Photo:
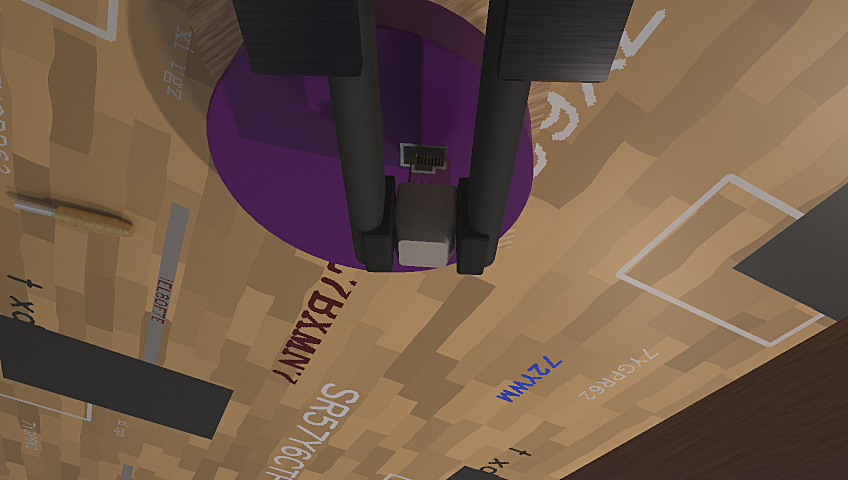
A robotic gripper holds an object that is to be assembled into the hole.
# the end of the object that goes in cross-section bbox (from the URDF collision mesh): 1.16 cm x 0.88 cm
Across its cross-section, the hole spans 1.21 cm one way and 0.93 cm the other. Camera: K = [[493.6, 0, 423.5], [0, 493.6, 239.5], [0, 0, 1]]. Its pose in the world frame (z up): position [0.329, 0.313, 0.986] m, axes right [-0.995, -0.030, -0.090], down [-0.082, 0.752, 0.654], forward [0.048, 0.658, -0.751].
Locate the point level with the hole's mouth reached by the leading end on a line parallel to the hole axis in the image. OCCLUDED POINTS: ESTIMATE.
[431, 159]
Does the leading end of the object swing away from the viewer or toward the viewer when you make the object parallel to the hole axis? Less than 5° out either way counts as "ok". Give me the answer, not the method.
ok
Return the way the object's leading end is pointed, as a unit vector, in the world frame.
[0.02, -0.15, -0.99]
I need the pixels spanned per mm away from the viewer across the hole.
2.5
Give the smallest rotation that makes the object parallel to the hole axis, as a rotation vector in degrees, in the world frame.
[-1, 1, 0]
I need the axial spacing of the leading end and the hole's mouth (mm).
2 mm
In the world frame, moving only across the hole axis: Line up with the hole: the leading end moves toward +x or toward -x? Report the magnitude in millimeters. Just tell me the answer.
+x, 2 mm
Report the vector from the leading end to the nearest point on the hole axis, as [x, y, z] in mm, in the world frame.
[2.4, -1.1, 0.2]
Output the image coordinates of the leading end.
[430, 164]
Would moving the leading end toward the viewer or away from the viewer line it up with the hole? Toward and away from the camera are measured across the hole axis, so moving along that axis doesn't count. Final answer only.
toward
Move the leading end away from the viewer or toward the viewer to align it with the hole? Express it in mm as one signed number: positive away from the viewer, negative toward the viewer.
-1
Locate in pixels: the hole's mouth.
[423, 156]
